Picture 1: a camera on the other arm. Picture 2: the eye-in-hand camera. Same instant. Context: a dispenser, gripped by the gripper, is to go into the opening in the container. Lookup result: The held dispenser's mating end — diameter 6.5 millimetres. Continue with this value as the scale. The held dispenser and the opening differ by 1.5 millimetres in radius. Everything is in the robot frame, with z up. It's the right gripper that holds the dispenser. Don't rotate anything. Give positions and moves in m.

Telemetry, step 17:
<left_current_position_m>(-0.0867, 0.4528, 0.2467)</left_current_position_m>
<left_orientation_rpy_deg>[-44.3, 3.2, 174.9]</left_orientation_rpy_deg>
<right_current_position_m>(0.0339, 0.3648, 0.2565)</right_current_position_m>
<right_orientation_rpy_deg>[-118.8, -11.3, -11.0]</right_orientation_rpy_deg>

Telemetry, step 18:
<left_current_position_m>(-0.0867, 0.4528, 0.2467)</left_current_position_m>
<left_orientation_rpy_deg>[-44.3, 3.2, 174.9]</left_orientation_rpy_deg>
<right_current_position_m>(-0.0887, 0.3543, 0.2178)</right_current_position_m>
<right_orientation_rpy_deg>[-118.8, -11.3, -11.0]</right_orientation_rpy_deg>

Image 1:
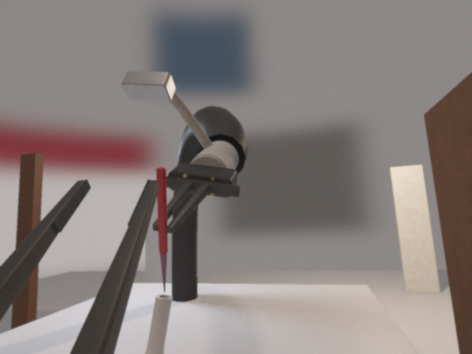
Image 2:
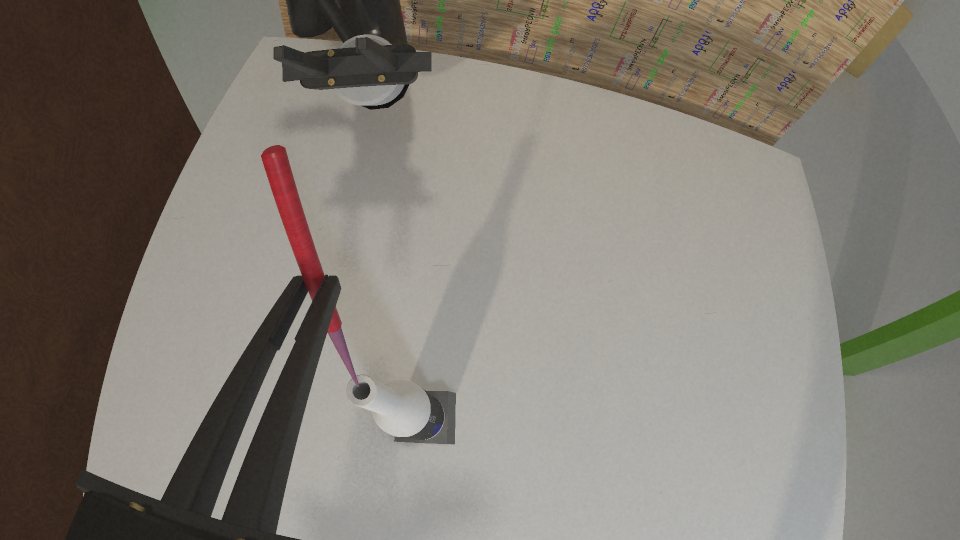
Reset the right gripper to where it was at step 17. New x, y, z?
(0.0339, 0.3648, 0.2565)

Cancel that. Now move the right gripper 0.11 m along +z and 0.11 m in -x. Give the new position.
(-0.1987, 0.3543, 0.3278)
